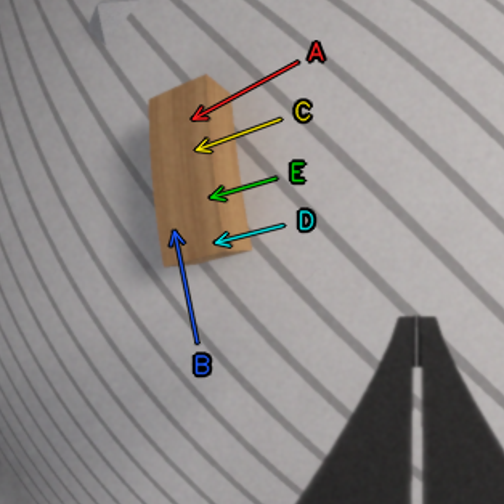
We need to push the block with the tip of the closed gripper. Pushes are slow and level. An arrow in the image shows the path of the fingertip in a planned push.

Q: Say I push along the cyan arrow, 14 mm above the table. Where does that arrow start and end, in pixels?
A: From (283, 225) to (215, 242)

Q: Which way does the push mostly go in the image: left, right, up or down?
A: left

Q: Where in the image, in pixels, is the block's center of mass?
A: (196, 172)

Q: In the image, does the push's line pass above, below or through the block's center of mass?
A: Below it

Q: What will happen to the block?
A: It slides, and turns clockwise by about 20° (seen from above).
